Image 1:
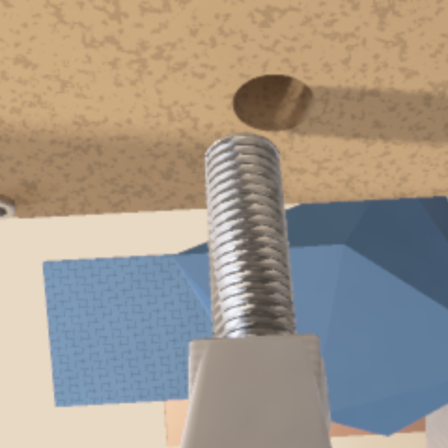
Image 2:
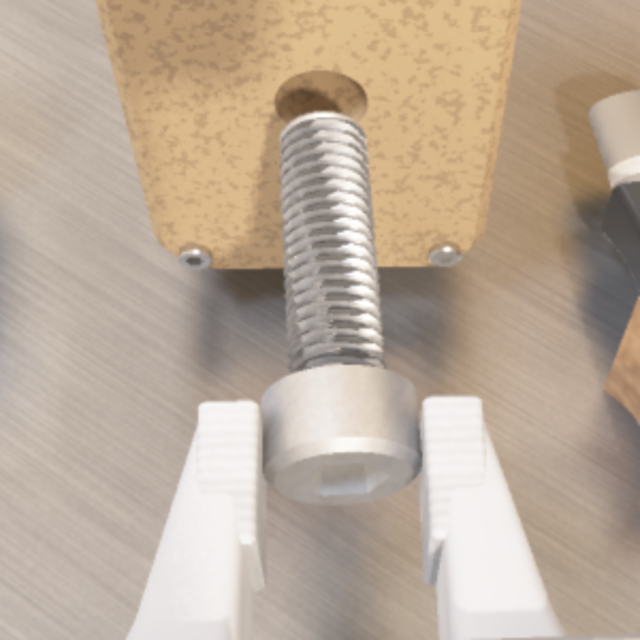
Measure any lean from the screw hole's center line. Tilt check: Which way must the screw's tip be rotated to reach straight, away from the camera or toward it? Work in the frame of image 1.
The tip must be rotated 2.6° toward the camera.
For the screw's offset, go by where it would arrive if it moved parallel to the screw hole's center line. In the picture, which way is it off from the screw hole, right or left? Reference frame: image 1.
left
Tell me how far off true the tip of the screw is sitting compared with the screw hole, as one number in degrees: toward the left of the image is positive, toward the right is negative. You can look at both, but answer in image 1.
1.8°
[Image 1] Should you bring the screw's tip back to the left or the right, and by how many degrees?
The right, 1.8°
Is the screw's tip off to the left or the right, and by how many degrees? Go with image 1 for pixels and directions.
The left, 1.8°
